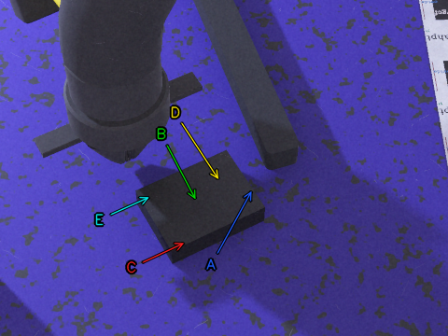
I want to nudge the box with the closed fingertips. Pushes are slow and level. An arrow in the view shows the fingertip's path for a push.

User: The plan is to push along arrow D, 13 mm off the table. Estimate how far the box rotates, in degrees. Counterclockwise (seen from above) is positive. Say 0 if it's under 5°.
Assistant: -18
